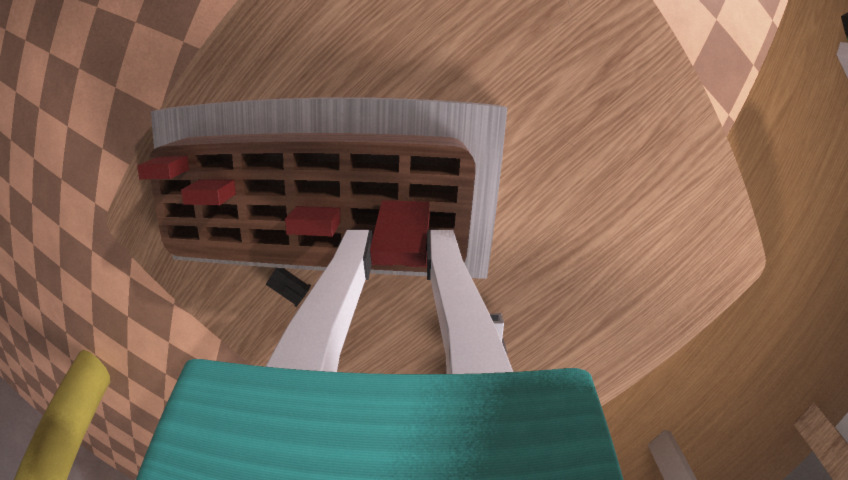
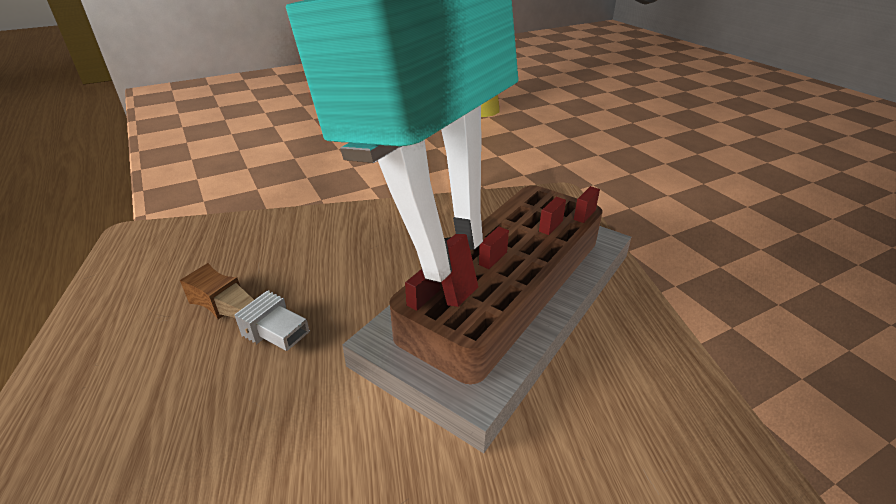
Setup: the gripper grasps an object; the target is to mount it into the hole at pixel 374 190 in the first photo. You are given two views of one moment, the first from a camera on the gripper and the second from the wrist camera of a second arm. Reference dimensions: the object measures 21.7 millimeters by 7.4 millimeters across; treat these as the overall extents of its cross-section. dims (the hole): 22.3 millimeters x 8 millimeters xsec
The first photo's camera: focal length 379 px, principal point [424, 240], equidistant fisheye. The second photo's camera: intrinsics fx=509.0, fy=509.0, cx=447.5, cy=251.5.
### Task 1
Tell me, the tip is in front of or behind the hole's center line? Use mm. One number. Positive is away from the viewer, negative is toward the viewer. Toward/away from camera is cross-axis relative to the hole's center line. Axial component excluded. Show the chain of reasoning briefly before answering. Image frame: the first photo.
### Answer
The first photo: tip at [406, 207], hole at [374, 190]
The second photo: tip at [463, 296], hole at [487, 289]
Let g be the gap along the axis, d the offset away from the first photo's camera, and s the offset to the right in the first photo
s ≈ 16.2 mm
In the first photo it looks 1.1 mm out along the axis: 0.31 g + 0.94 d - 0.14 s = 1.1
In the second photo it looks -5.0 mm out along the axis: 0.76 g + 0.45 d - 0.48 s = -5.0
Solving: g = 1.9 mm, d = 3.0 mm
So: 3.0
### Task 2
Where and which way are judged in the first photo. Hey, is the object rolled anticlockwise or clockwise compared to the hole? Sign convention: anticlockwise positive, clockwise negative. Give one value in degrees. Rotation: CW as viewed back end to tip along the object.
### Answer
3
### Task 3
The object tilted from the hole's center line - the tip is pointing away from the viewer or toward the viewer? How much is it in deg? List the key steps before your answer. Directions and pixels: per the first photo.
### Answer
If it were straight, the object would be seen about 19° from end-on
It's seen about 37° from end-on
Its back end leans 37 - 19 = 18° away from the viewer, so its tip points toward the viewer
So: 18° toward
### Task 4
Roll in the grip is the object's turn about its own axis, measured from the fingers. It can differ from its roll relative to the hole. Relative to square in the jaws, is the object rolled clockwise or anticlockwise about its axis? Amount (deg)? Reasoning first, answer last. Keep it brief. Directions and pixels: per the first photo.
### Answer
Across its tip, its midline runs from [382, 206] to [429, 207]
Square in the fingers, that would run from [382, 206] to [429, 208]
So it's rolled about 0°
So: 0°
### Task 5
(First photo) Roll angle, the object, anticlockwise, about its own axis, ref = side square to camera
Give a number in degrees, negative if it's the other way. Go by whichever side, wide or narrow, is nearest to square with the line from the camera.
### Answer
9
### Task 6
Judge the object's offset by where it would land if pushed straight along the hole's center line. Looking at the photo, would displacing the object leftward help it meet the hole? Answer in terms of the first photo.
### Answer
Yes
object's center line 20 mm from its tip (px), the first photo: [401, 235]
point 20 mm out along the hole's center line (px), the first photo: [368, 204]
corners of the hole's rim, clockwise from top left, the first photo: [350, 181], [398, 183], [397, 199], [350, 198]
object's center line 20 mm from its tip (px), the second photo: [455, 265]
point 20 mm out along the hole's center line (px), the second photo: [489, 261]
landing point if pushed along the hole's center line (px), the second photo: [463, 298]
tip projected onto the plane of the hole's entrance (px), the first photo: [406, 206]
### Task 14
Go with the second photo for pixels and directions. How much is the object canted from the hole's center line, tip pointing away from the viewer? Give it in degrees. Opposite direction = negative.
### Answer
-12
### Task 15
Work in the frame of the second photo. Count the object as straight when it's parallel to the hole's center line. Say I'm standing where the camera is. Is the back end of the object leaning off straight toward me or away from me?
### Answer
Away
